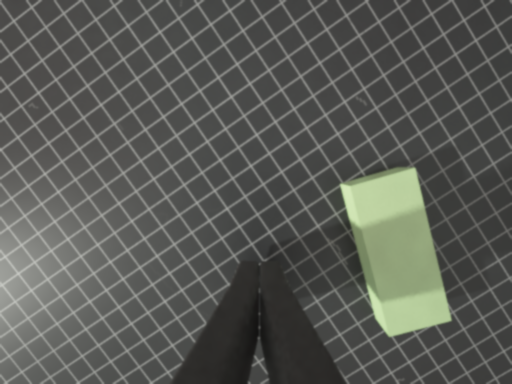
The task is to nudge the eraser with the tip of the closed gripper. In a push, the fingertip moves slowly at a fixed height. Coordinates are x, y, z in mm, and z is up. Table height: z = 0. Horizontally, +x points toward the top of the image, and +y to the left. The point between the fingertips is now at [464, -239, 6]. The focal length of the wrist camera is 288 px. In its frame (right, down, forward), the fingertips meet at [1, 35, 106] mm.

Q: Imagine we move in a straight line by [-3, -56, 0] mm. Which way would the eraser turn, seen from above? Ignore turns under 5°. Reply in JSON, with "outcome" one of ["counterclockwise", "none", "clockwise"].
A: {"outcome": "counterclockwise"}

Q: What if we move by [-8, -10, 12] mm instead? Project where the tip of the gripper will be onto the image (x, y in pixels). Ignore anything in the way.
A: [289, 327]
